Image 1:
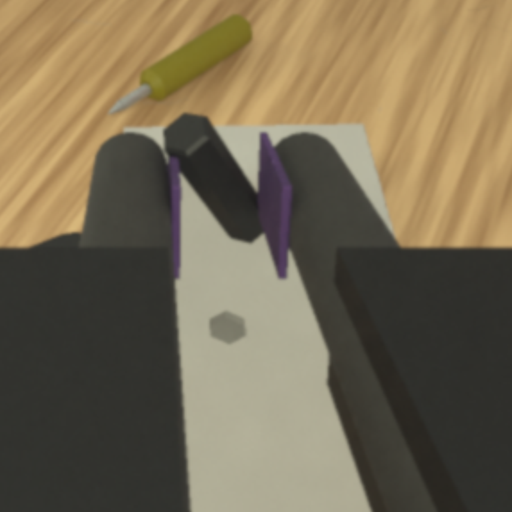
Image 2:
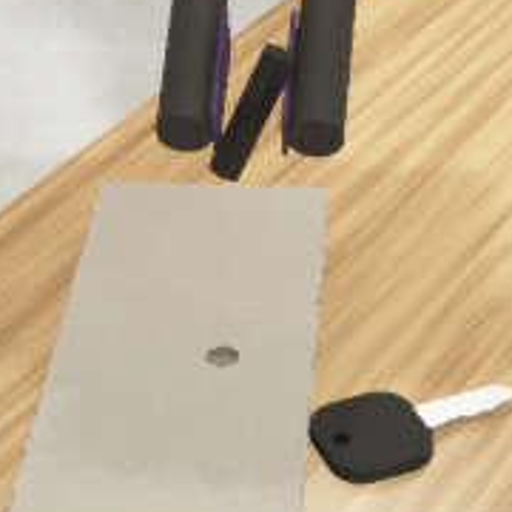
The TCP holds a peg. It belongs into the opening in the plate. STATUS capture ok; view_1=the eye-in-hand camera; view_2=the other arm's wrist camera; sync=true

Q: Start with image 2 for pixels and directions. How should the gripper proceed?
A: Swing the peg's tail end 26° left and 7° to the near side, pivoting on its leading end. Move the peg 0.7 mm left and 8.9 mm to the near side. Then slide it straight in.
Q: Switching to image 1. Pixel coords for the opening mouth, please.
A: [227, 327]
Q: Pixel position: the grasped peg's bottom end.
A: [249, 224]
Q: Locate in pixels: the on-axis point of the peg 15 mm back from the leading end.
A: [216, 177]
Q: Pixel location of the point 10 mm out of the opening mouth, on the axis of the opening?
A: [230, 296]
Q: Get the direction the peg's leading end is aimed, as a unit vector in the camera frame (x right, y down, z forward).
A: [0.41, 0.51, 0.76]
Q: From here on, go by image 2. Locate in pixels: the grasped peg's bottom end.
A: [222, 173]
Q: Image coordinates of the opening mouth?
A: [222, 356]
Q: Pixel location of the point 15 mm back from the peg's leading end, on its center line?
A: [253, 108]
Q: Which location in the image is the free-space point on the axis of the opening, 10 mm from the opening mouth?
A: [222, 319]
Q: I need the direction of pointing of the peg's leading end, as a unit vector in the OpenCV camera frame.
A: [-0.40, 0.70, 0.59]
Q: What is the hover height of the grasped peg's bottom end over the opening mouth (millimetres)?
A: 40.6
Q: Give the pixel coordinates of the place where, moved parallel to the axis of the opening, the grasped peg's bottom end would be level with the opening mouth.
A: [225, 332]
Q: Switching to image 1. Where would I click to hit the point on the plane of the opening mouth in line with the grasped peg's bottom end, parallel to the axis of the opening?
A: [233, 365]
